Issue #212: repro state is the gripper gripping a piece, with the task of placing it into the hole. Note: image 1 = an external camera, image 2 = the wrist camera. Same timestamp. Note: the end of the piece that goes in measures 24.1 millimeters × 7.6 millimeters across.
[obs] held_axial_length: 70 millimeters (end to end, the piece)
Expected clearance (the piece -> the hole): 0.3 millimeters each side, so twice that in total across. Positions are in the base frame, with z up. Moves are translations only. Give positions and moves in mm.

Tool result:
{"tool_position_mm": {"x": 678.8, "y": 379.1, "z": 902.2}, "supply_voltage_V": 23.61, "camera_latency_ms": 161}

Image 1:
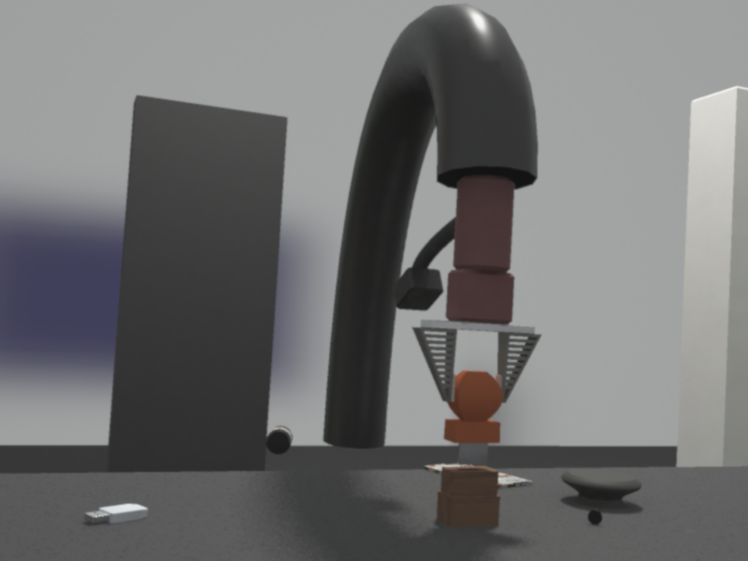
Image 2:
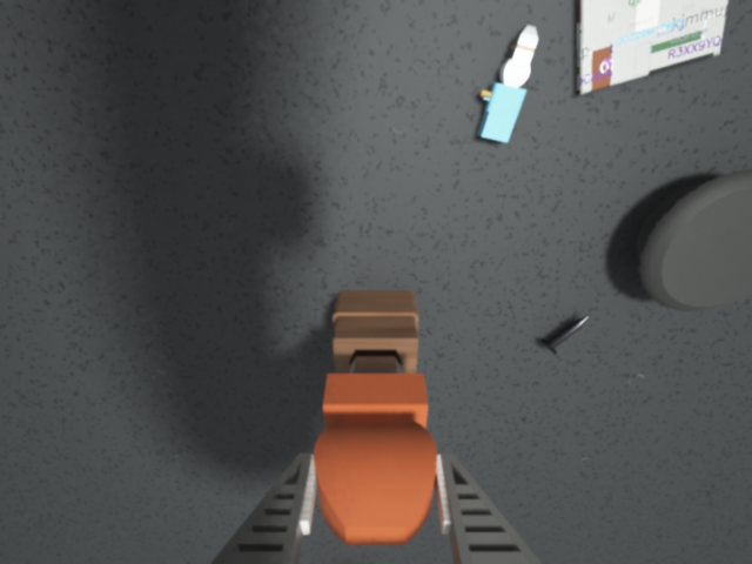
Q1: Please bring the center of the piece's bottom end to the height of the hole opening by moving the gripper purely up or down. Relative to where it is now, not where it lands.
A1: {"x": 0.0, "y": 0.0, "z": -3.7}
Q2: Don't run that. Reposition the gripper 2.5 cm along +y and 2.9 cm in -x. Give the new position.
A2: {"x": 649.8, "y": 404.1, "z": 902.2}
